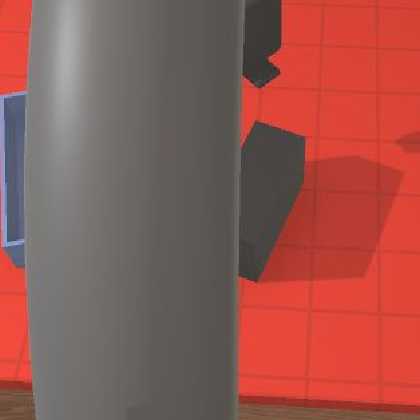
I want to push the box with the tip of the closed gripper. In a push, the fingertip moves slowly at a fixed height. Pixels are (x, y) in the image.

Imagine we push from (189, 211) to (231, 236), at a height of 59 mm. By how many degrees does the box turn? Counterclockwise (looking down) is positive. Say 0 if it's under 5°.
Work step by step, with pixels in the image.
In the image, it goes mostly right.
The center of mass is at (256, 201). Projected to the push's height, it's at (255, 188).
The push's line passes below the center of mass.
Pushing right, below the center of mass, turns it counterclockwise.
Answer: 29
